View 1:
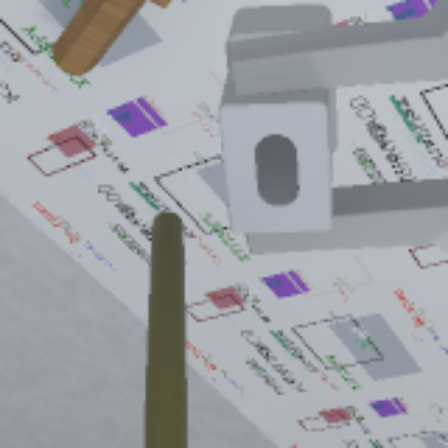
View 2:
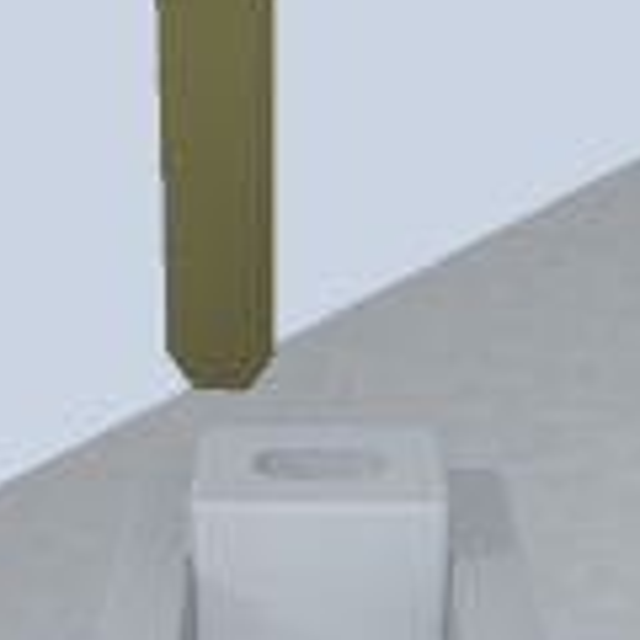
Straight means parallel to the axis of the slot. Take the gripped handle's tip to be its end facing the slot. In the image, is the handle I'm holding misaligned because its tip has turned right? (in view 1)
No
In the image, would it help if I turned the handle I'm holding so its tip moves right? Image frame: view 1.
Yes
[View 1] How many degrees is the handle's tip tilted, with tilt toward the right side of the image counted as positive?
-7°
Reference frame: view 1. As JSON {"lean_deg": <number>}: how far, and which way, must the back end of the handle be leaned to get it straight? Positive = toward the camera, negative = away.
{"lean_deg": -3}
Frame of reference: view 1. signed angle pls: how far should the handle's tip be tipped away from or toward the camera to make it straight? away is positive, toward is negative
-3°
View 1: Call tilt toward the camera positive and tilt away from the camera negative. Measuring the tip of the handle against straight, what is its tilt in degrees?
-3°
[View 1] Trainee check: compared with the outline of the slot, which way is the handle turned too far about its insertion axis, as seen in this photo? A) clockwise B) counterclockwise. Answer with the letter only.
A
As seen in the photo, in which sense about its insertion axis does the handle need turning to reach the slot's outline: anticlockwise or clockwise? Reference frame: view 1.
anticlockwise
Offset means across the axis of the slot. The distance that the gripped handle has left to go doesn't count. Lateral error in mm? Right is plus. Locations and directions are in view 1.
-16.7 mm
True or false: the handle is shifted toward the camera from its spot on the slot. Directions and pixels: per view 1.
False
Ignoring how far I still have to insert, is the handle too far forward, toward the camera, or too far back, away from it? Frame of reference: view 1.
It's too far back.
